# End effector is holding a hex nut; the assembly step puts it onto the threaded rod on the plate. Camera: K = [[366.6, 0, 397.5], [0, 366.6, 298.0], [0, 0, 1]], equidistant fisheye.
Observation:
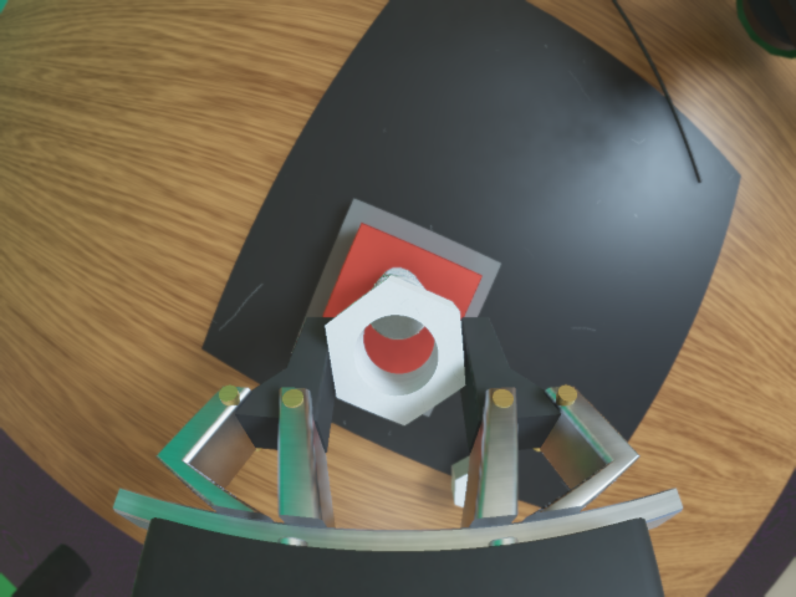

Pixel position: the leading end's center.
(398, 339)
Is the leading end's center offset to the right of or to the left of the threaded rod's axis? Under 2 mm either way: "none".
none
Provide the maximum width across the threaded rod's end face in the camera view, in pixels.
60 px
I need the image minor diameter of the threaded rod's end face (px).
59 px
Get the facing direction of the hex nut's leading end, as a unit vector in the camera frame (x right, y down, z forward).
[0.04, -0.12, 0.99]
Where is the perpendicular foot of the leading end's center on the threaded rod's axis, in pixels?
(398, 312)
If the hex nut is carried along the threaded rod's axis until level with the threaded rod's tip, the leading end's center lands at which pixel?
(398, 334)
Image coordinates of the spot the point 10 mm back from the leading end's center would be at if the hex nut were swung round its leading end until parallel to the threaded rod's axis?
(398, 349)
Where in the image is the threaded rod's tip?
(398, 308)
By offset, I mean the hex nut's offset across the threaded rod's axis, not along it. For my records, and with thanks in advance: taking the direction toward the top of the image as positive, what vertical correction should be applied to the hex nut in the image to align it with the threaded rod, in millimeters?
+8 mm
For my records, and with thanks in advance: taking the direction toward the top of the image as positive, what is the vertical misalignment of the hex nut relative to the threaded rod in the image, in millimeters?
-8 mm
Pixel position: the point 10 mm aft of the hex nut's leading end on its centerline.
(397, 349)
